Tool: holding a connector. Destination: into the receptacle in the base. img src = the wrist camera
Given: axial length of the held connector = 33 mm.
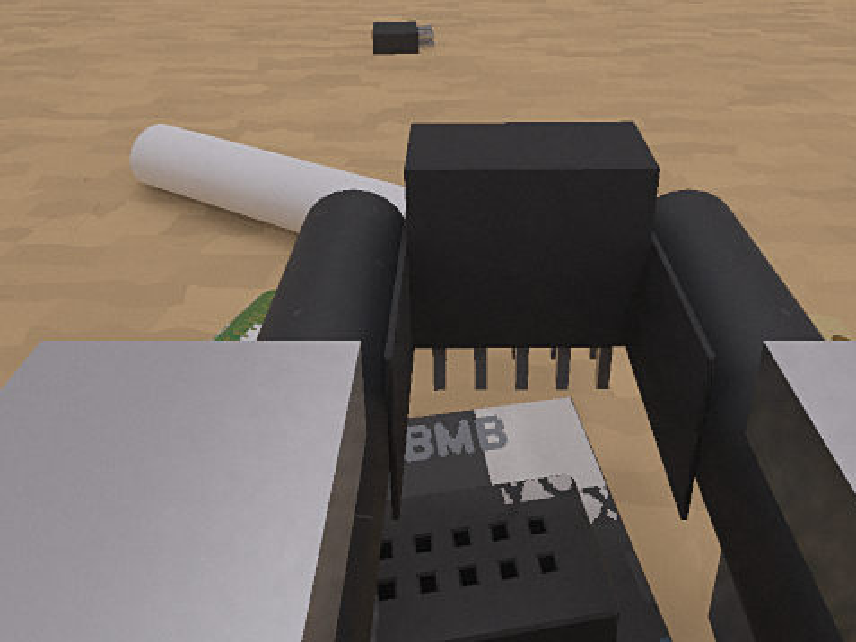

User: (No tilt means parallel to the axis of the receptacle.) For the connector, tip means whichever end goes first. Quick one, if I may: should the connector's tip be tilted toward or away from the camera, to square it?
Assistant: Toward
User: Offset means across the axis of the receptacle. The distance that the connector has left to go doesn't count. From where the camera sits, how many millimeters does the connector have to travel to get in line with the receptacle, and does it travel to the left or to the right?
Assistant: 6 mm, to the left
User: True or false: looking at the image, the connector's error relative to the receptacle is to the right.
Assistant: True
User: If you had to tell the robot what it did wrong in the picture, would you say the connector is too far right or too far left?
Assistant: I'd say it's too far right.
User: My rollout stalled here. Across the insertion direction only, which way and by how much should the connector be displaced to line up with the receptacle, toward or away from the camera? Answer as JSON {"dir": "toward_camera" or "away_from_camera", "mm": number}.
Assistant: {"dir": "toward_camera", "mm": 10}
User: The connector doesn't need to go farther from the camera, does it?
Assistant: No, it doesn't.
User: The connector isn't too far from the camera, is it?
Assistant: Yes, it is.
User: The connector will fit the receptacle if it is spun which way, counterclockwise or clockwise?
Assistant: counterclockwise
